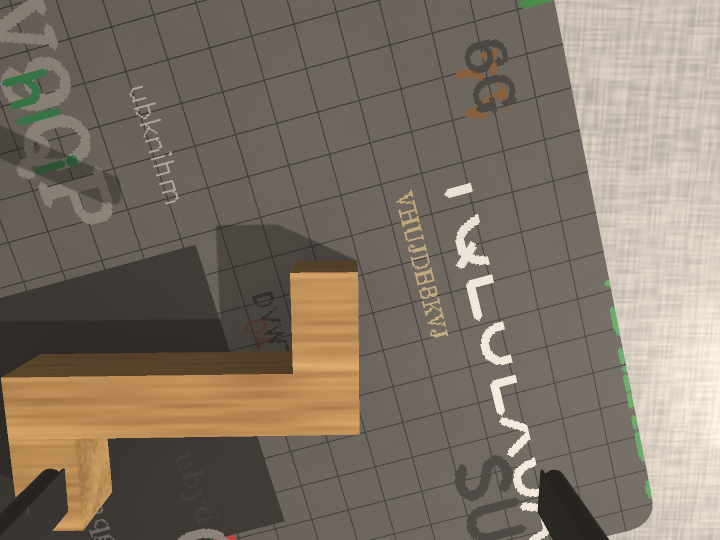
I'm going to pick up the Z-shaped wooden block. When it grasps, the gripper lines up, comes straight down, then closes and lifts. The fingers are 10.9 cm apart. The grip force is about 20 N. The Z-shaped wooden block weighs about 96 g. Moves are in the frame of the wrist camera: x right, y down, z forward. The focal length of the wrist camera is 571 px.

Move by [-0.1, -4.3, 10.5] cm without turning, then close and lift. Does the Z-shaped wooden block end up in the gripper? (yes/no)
yes
